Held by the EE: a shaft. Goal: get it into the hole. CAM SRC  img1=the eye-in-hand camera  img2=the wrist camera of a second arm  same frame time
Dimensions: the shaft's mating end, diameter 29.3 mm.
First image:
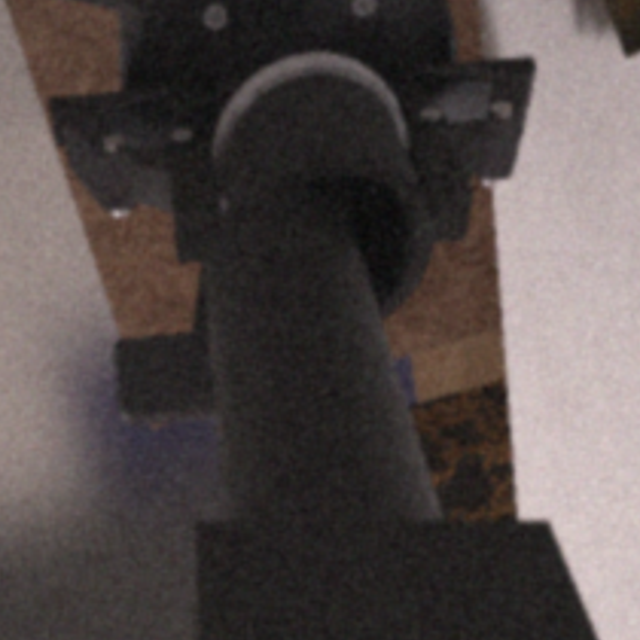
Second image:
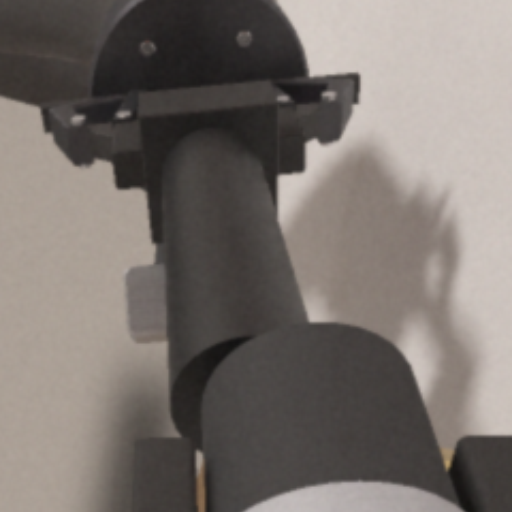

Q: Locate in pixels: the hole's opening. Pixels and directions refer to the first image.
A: (333, 253)

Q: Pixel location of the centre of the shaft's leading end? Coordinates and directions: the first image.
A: (280, 260)

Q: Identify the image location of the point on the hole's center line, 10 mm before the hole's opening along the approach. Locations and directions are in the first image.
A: (341, 281)

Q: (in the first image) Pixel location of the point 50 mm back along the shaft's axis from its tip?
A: (306, 397)

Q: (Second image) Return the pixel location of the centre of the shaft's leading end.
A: (249, 403)

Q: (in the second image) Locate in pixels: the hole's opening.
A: (307, 407)

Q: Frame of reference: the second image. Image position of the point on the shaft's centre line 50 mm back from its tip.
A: (227, 272)

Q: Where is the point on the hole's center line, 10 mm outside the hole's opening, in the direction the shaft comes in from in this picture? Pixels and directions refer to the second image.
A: (301, 371)

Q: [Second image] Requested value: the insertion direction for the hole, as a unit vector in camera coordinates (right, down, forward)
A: [-0.01, 0.68, -0.73]

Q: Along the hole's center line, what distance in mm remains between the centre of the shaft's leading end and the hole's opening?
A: 1.5 mm

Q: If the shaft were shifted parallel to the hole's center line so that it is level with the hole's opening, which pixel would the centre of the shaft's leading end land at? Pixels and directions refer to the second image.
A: (249, 409)

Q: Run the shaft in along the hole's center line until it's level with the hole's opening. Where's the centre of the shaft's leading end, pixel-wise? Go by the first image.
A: (280, 256)

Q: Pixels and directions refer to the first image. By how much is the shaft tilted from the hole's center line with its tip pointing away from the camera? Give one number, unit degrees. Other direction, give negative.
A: 6

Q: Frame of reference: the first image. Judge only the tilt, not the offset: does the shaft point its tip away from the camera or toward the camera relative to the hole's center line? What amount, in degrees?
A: away, 6°

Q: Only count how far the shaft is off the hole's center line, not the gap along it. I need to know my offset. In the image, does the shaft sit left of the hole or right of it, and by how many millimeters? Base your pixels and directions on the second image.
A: Left of it, 10.3 mm

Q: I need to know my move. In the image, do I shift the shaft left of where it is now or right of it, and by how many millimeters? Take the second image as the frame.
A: Right of it, 10.3 mm

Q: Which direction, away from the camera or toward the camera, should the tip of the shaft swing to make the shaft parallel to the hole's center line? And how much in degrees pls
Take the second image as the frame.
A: away, 5°

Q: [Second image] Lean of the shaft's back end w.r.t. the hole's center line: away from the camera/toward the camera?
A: away
